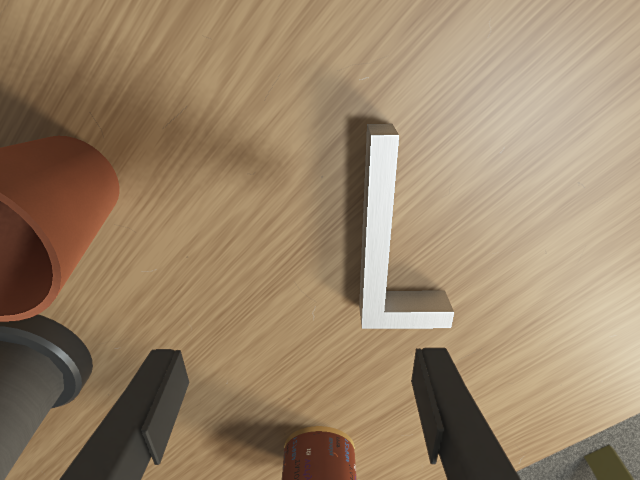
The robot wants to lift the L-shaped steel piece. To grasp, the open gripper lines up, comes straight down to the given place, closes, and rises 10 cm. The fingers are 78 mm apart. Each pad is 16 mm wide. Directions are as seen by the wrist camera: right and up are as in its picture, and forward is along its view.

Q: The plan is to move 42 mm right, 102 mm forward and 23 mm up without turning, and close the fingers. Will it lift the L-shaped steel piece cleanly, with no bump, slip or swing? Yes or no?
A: No

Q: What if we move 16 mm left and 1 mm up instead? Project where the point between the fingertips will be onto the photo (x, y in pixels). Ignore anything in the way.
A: (253, 363)

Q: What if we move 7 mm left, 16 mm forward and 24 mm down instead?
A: (283, 415)
